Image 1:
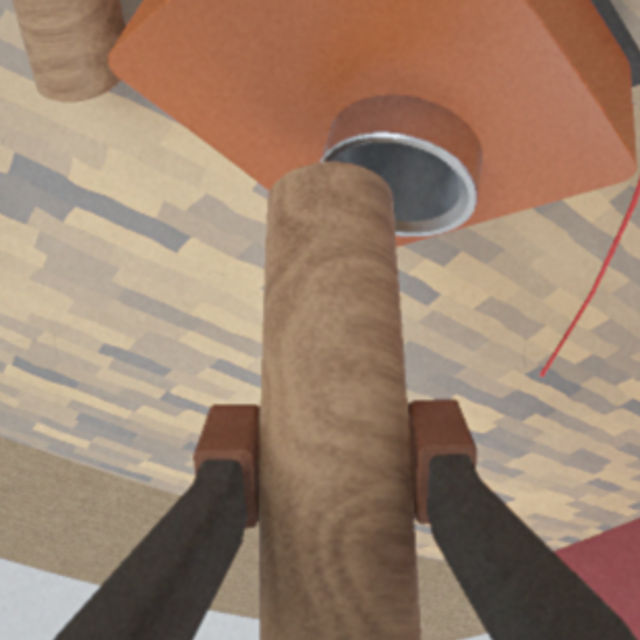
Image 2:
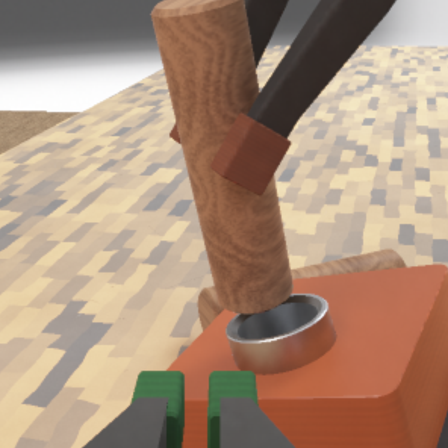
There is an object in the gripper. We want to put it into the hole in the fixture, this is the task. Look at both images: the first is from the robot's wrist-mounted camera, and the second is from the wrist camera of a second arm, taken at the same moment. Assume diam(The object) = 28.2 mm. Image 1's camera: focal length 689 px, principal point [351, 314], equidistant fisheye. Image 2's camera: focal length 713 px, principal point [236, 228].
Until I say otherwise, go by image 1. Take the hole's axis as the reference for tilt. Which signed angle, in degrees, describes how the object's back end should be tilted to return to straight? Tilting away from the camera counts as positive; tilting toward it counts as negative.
+2°
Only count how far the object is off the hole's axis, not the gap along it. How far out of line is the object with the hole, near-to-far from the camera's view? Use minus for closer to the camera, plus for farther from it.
+2 mm
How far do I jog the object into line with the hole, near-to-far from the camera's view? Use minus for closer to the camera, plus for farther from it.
-2 mm
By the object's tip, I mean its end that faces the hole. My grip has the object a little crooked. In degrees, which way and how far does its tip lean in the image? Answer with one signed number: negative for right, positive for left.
13°
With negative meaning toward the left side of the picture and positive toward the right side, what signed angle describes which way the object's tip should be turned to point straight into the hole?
+13°
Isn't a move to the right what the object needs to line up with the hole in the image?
Yes
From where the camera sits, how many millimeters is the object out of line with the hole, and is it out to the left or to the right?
14 mm, to the left
